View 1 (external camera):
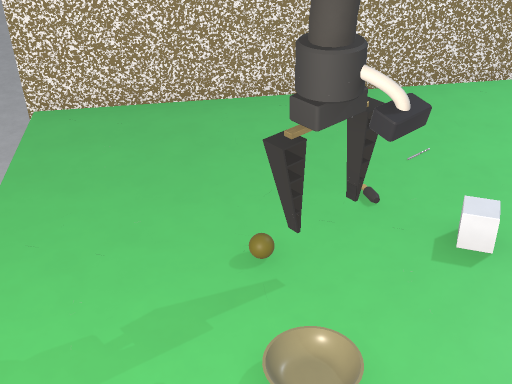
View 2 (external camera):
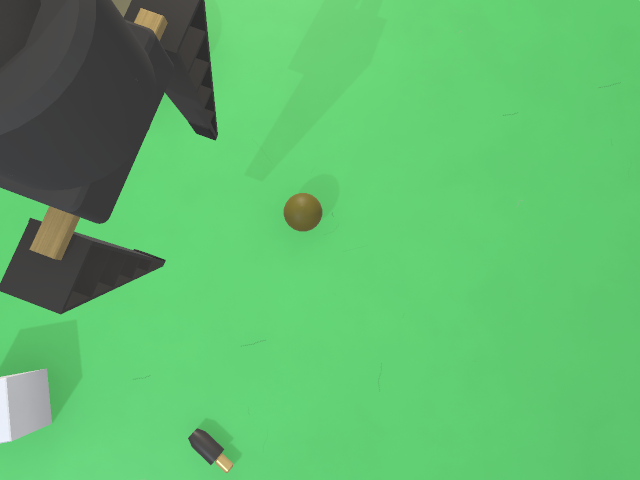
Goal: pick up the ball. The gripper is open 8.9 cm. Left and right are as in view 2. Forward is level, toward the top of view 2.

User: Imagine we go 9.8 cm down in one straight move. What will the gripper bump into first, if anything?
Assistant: The table
